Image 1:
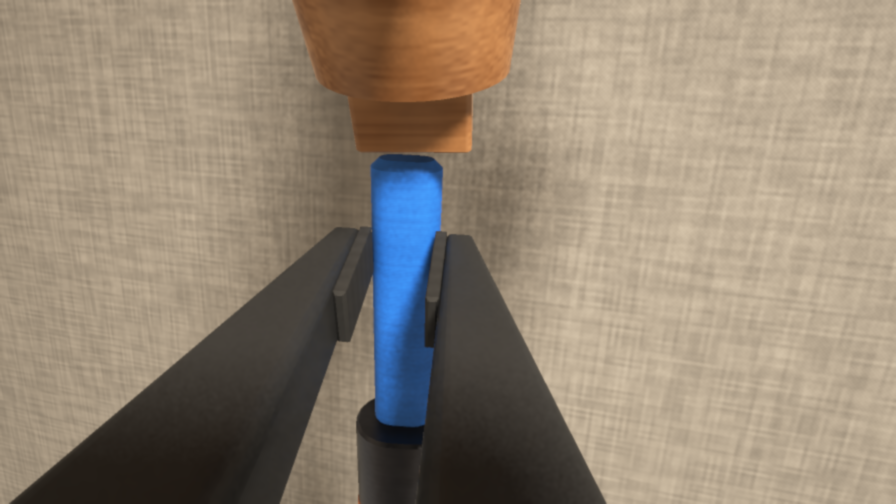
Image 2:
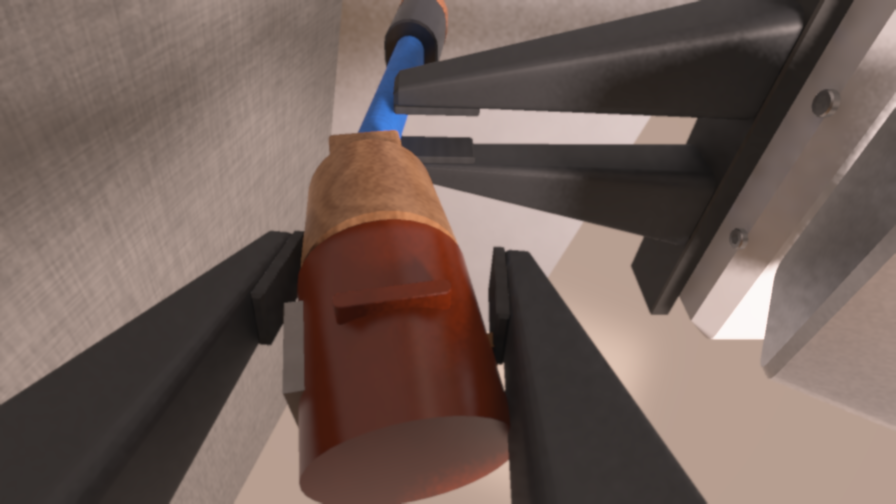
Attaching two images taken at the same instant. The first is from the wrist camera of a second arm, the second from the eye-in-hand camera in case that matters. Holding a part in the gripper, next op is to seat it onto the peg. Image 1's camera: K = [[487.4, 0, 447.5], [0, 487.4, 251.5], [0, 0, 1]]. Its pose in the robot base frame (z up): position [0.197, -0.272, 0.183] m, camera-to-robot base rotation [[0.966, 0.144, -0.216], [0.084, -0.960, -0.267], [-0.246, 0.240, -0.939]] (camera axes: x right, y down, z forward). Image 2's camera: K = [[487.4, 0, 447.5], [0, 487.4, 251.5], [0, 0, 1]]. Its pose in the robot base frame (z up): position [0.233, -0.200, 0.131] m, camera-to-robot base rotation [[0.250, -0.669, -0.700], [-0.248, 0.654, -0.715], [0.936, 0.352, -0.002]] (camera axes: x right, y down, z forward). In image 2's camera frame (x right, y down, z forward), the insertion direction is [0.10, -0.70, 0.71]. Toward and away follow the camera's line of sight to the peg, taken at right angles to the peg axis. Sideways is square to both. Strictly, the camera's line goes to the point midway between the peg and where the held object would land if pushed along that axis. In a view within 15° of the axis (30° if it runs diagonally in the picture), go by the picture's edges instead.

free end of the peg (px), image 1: (407, 158)
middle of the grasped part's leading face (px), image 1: (417, 132)
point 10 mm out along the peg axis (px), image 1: (407, 90)
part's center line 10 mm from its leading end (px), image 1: (412, 66)
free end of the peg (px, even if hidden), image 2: (370, 162)
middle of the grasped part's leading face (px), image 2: (366, 167)
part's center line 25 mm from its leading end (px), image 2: (381, 264)
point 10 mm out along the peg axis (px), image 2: (358, 192)
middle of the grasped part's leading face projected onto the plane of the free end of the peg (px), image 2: (371, 155)
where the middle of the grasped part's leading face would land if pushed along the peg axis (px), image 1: (416, 159)

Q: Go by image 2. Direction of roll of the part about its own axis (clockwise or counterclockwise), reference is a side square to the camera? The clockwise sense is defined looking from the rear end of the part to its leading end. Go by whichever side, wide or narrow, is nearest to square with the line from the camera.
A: clockwise

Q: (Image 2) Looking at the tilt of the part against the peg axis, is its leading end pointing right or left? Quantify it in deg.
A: 17.9 deg left

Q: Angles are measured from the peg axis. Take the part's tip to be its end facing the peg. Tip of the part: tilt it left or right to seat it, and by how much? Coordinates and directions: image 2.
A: Right by 17.9°

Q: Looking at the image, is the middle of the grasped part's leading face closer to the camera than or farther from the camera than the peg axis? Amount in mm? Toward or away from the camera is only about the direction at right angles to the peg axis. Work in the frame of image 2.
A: 2 mm closer

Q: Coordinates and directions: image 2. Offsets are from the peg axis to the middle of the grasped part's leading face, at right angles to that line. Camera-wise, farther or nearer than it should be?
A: Nearer

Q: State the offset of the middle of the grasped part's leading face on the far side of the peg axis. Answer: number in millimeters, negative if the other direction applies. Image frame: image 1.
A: -1

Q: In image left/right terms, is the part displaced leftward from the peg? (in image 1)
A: No

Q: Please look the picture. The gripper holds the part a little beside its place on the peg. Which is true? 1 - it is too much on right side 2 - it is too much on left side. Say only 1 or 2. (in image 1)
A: 1
